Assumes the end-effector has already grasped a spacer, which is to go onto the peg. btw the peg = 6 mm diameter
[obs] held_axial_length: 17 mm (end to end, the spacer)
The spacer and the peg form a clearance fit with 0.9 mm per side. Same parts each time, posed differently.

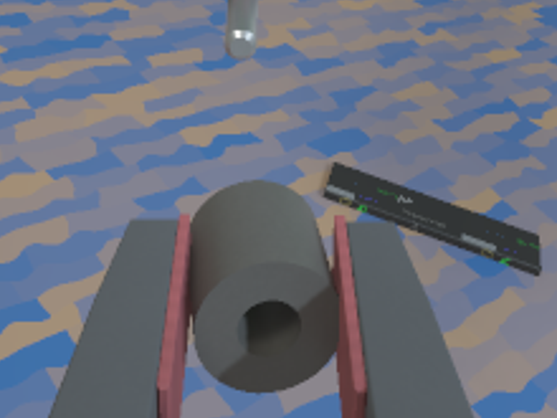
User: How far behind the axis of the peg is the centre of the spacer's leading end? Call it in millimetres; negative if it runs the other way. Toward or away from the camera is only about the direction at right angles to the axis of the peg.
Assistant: 7.1
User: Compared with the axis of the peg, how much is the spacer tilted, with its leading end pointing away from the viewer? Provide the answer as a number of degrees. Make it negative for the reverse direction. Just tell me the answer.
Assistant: 1
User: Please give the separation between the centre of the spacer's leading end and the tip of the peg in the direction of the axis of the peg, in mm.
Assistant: 43.7

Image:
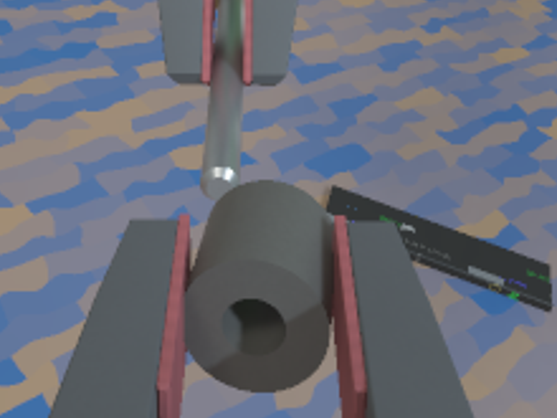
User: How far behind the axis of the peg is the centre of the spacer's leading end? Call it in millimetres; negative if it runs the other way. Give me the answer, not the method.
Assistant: -1.2
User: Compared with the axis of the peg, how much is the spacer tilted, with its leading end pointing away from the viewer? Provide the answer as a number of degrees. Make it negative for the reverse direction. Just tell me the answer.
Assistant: 4
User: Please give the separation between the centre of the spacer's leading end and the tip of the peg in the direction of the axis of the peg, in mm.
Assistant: 11.9

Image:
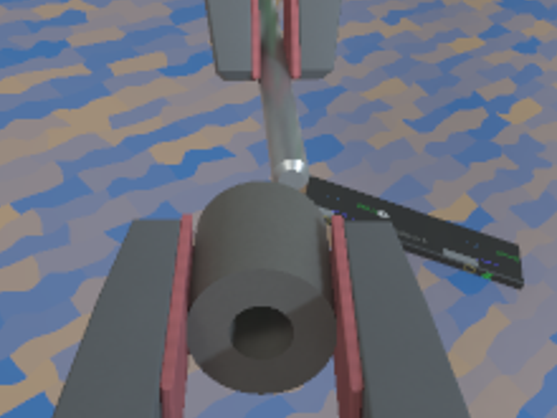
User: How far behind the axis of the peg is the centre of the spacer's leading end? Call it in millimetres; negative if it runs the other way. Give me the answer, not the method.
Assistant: -4.6
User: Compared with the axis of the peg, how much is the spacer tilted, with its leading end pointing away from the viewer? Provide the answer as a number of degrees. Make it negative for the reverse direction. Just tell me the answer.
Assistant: 2
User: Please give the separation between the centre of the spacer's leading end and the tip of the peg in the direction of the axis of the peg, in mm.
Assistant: 17.0

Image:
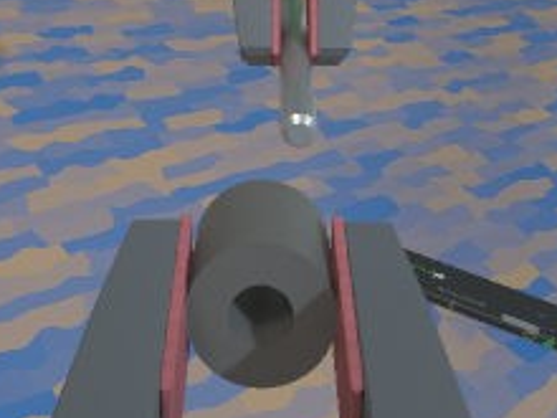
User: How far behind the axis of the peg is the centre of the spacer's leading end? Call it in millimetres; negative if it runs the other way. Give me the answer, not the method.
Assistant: 2.8
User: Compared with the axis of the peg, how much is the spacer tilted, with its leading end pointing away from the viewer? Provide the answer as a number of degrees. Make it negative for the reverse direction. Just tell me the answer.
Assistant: 6
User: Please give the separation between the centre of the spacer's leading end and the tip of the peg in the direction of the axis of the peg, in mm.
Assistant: 24.5

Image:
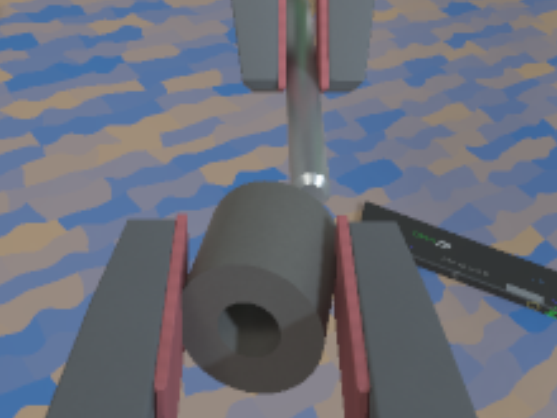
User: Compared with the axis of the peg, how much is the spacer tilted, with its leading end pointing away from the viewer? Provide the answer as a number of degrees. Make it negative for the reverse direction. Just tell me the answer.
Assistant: 1
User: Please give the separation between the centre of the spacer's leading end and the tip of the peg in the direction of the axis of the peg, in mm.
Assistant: 9.1

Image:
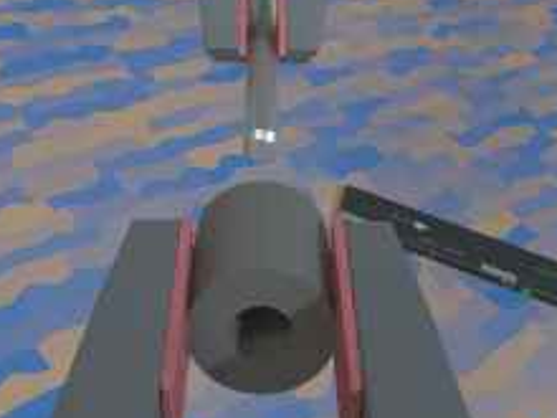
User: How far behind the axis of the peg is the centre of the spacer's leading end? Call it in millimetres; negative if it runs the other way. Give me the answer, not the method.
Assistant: 0.0
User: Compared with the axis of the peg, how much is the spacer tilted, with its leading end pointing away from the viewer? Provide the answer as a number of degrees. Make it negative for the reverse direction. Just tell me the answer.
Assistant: 0
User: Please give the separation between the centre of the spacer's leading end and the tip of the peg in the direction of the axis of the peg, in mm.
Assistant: 20.4

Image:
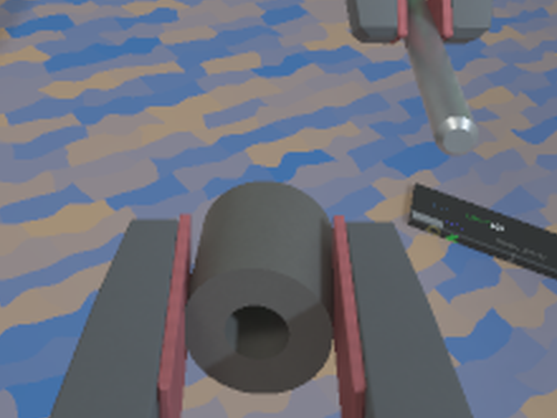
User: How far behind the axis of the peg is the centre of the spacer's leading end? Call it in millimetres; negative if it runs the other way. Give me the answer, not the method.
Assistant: 8.9
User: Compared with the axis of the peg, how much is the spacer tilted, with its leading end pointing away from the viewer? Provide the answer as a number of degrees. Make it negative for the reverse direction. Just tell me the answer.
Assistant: 1
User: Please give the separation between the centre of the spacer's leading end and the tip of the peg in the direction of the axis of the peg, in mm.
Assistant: 2.5

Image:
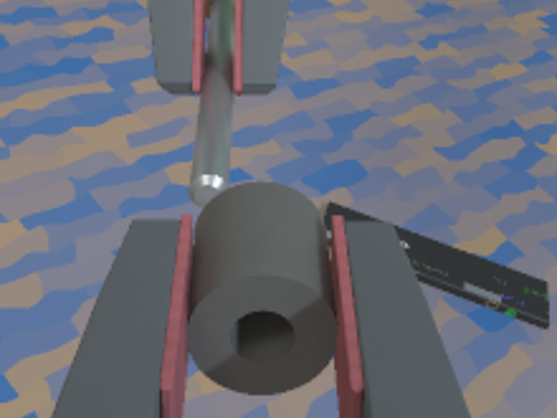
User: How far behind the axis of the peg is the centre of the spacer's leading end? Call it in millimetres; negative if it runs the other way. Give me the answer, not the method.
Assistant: -2.7
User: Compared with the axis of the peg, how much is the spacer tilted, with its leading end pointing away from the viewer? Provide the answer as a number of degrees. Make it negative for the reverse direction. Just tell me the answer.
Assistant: -2
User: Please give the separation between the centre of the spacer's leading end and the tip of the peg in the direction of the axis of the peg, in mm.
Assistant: 11.7
